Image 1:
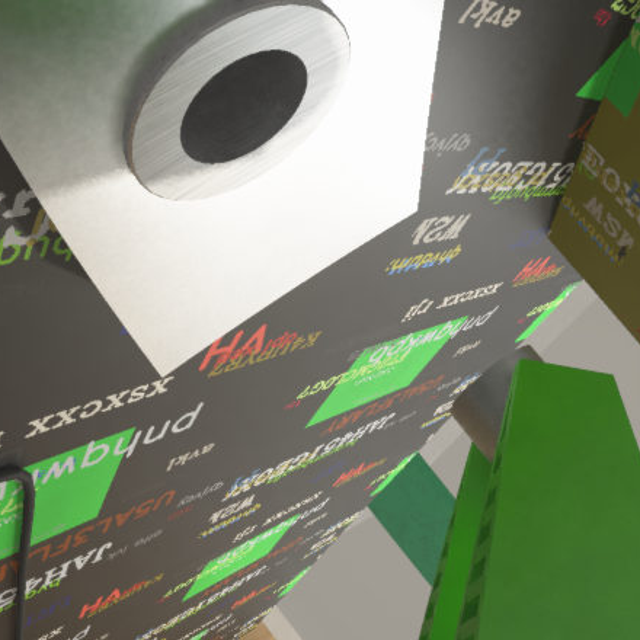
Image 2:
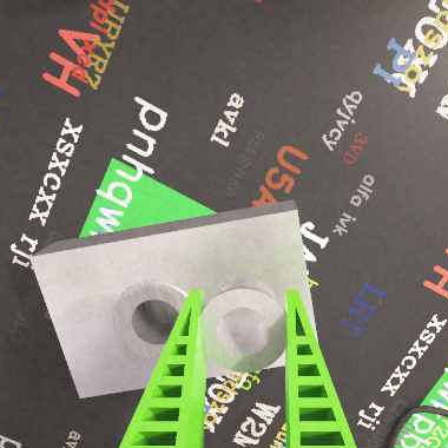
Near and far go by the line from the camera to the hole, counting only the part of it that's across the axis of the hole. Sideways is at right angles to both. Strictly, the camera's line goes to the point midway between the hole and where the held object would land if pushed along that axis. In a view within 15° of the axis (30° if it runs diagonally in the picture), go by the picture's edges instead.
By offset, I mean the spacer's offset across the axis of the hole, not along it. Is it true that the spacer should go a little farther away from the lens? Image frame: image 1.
No

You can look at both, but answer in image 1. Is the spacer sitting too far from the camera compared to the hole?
Yes

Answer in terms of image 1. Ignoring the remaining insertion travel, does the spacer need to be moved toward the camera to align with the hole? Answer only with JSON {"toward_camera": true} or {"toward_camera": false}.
{"toward_camera": true}

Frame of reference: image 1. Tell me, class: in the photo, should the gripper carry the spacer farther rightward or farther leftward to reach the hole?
It should carry it farther leftward.
